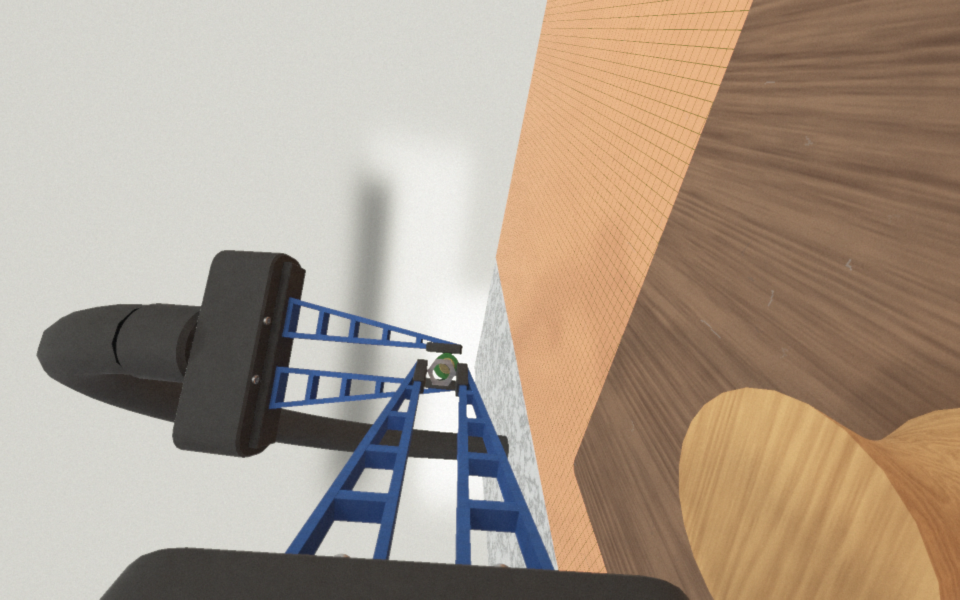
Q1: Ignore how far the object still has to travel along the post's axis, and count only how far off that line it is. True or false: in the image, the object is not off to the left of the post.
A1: False
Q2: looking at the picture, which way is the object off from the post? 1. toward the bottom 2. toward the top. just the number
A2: 1
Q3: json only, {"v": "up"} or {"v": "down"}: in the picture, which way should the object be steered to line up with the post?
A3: {"v": "up"}
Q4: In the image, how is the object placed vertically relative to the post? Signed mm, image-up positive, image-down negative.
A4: -3 mm
